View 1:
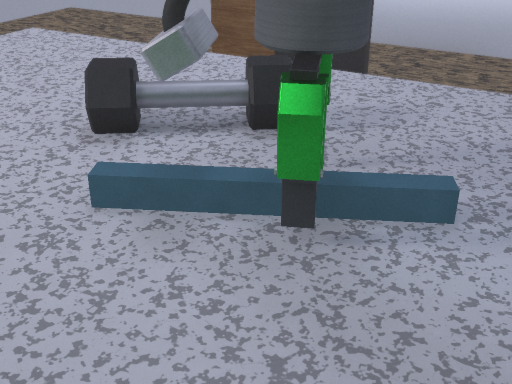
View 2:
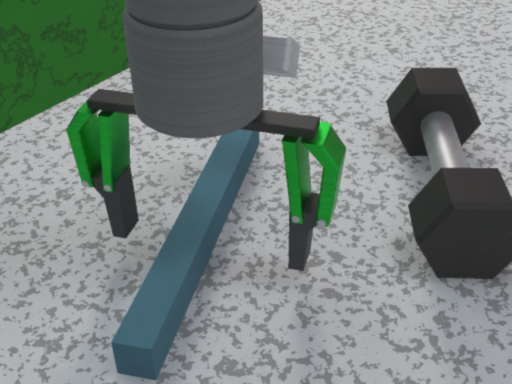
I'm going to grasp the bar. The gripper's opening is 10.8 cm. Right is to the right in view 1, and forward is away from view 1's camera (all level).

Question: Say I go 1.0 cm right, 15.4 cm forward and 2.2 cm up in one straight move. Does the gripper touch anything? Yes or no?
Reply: Yes
